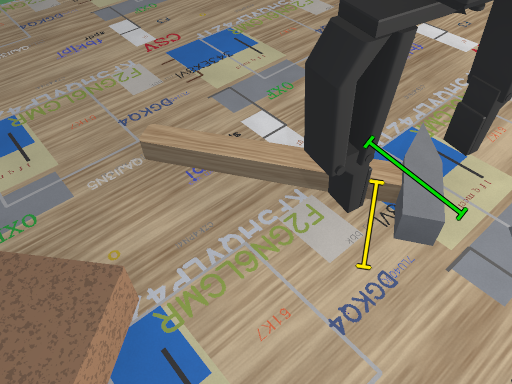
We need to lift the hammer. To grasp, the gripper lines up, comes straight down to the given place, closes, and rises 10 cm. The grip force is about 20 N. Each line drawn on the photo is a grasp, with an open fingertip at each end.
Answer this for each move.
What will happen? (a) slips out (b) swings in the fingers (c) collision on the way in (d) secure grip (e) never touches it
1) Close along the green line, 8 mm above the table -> d
